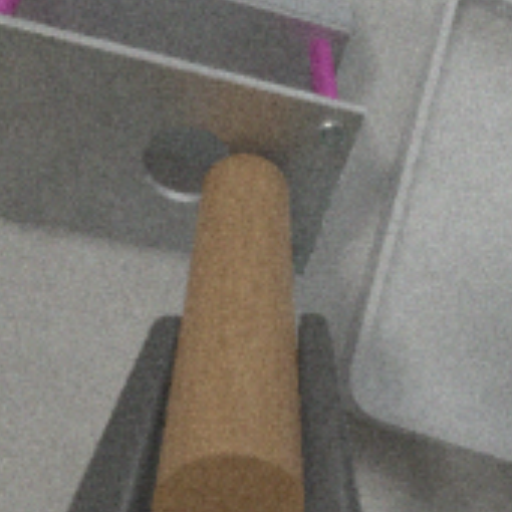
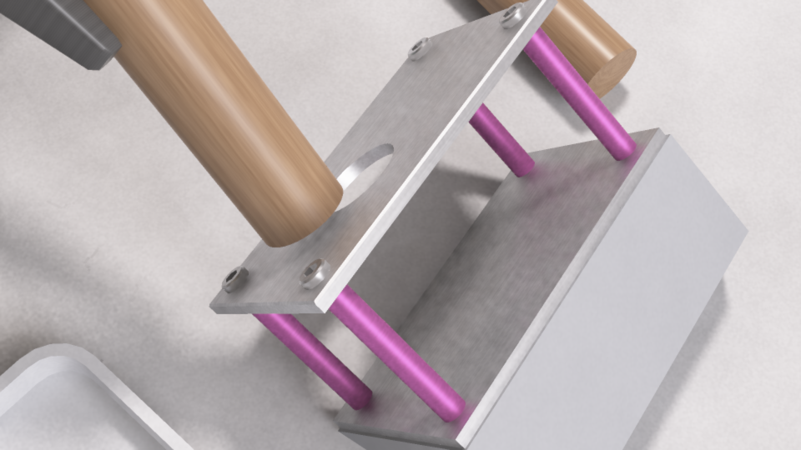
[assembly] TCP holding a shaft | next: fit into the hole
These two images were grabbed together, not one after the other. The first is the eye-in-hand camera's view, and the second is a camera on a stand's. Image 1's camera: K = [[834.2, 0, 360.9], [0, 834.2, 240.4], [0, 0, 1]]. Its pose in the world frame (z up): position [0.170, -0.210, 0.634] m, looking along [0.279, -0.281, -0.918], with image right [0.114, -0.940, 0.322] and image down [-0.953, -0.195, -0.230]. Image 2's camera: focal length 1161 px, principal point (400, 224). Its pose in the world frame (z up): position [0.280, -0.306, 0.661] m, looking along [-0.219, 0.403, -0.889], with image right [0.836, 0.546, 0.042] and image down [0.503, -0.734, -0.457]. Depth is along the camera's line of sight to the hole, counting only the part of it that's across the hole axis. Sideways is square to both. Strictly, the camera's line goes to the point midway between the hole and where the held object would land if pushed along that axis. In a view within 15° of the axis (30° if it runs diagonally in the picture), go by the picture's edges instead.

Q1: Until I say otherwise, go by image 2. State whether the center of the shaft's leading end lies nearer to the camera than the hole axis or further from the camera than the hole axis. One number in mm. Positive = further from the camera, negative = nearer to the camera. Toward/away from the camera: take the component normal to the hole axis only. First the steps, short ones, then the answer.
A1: Image 2: leading end at (303, 214), hole at (357, 178)
Image 1: leading end at (245, 193), hole at (187, 165)
Let g be the gap along the axis, d the offset away from image 2's camera, and s the offset to the right in image 2
s ≈ -11.2 mm
In image 2 it looks 1.9 mm out along the axis: 0.95 g + 0.3 d + 0.01 s = 1.9
In image 1 it looks 4.1 mm out along the axis: 0.56 g + 0.71 d - 0.42 s = 4.1
Solving: g = 3.2 mm, d = -3.4 mm
So: -3.4

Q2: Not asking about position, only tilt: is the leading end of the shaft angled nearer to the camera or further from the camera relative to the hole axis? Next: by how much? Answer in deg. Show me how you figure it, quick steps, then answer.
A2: If it were straight, the shaft would be seen about 73° from end-on
It's seen about 66° from end-on
Its tail end leans 73 - 66 = 7° nearer to the camera, so its leading end points further from the camera
So: further, 7 degrees

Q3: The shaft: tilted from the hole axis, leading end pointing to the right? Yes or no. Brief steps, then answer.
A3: Leading end at (303, 214)
30 mm back along its center line: (199, 81)
If it were straight, that would be at (180, 91)
The difference has a component of 21.0 px to the right
At about 6.11 px/mm, that's 21.0 / 6.11 = 3.4 mm
Its tail end leans asin(3.4 / 30) = 7° that way, so its leading end points to the left
So: no

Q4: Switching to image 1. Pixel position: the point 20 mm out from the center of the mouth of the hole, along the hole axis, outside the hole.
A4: (180, 230)

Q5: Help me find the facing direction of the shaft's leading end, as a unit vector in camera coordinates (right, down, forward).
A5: [-0.10, -0.49, 0.87]

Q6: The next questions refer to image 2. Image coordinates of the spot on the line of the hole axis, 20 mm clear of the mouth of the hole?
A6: (280, 98)

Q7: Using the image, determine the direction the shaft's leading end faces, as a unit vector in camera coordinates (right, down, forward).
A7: [0.52, 0.72, 0.46]

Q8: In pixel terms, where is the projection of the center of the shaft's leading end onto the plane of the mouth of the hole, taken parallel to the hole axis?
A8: (315, 226)

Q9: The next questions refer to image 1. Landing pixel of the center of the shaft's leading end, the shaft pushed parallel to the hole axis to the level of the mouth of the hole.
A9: (245, 184)
